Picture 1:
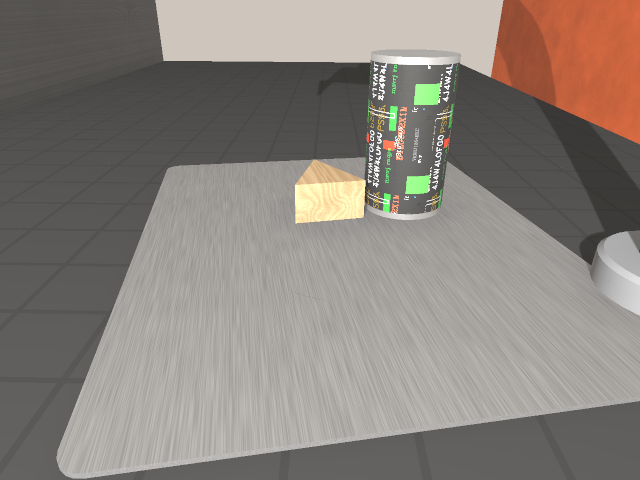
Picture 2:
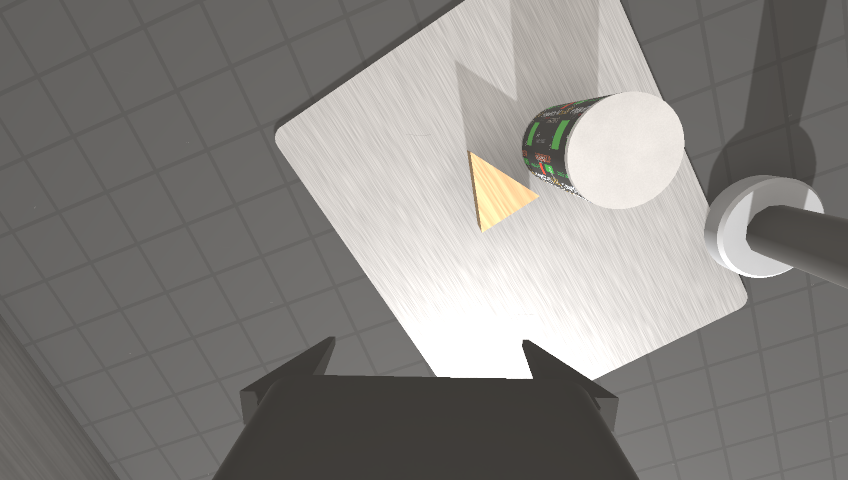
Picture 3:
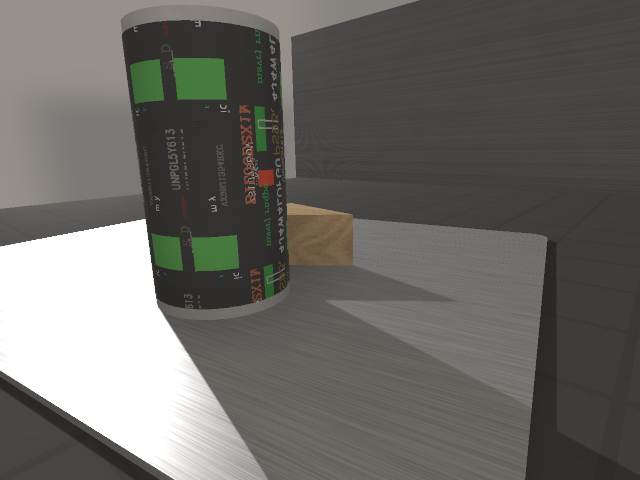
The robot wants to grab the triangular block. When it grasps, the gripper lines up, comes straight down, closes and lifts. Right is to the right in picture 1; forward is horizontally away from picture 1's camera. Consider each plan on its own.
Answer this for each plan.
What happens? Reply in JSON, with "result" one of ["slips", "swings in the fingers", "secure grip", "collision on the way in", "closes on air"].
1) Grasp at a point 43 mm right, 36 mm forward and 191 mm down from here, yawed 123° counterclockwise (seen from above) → {"result": "collision on the way in"}
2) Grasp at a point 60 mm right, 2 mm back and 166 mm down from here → {"result": "closes on air"}
